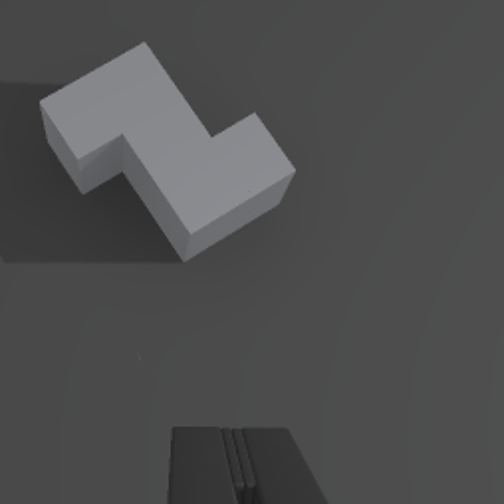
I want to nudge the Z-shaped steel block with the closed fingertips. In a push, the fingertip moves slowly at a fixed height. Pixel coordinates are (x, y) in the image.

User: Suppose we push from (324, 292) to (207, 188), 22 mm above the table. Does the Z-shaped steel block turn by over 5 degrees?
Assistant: No
